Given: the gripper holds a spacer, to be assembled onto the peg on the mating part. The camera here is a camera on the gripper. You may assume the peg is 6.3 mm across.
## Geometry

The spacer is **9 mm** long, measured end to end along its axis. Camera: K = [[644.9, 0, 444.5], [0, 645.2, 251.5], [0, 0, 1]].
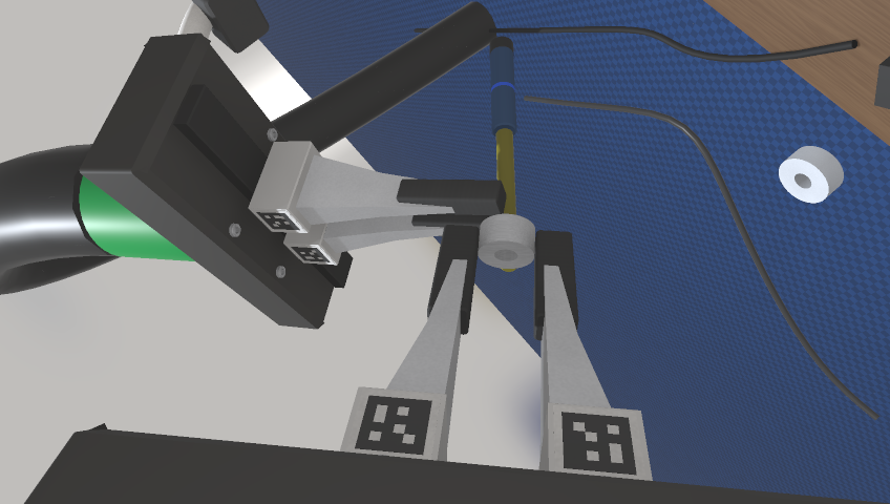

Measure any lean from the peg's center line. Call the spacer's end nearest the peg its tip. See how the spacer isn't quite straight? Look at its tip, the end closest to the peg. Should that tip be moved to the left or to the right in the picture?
Left
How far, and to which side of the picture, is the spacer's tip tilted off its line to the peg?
5° to the right
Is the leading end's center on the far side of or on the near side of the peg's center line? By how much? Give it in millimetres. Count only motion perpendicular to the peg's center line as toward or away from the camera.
near side, 27.5 mm
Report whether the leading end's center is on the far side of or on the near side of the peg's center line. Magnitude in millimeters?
near side, 27.5 mm
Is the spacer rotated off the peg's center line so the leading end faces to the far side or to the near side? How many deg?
far side, 1°
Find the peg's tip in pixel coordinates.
[509, 268]
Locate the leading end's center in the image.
[507, 228]
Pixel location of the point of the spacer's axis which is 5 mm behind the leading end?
[506, 242]
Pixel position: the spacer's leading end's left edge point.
[480, 227]
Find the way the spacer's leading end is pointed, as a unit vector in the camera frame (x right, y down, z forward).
[0.10, -0.87, 0.49]
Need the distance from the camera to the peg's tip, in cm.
21.6 cm
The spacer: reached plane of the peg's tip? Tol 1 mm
yes
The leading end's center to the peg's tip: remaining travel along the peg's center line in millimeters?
0.8 mm
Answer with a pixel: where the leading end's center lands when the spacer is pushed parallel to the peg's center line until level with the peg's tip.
[507, 226]
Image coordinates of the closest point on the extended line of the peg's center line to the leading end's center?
[509, 271]
